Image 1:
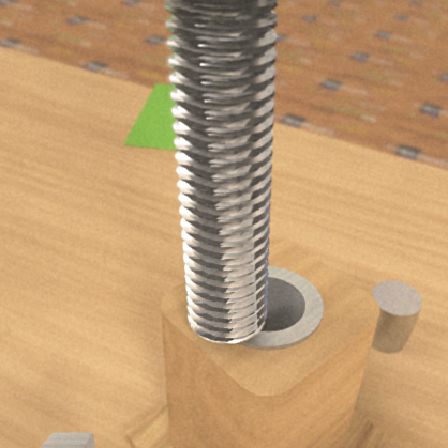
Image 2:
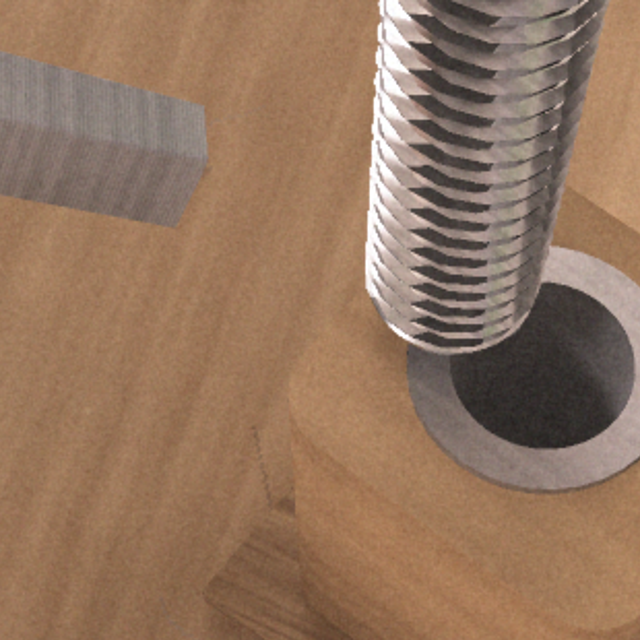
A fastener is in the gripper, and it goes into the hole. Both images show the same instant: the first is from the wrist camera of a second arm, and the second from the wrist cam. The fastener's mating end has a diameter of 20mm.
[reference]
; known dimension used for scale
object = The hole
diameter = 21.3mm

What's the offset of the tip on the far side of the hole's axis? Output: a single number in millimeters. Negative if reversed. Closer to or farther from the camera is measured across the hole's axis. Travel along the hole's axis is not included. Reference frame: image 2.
6

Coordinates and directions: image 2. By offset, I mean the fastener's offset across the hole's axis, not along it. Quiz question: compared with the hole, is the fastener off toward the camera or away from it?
Away from it

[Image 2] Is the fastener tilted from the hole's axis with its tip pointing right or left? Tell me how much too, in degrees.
0°

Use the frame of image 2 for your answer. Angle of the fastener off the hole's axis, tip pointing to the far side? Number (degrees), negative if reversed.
-2

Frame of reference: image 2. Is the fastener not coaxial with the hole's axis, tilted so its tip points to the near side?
yes
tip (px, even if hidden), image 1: (227, 317)
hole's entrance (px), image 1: (266, 302)
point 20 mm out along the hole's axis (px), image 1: (272, 244)
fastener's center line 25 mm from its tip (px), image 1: (226, 238)
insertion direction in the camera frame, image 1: [-0.11, 0.79, 0.60]
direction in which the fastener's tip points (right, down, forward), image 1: [-0.07, 0.81, 0.59]
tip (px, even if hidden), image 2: (451, 283)
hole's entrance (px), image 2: (542, 363)
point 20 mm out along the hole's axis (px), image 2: (566, 273)
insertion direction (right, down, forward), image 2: [-0.04, 0.33, 0.94]
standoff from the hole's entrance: 3 mm
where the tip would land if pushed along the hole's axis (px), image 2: (449, 296)
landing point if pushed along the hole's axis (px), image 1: (227, 325)

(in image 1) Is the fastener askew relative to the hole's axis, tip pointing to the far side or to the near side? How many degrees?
1° to the near side
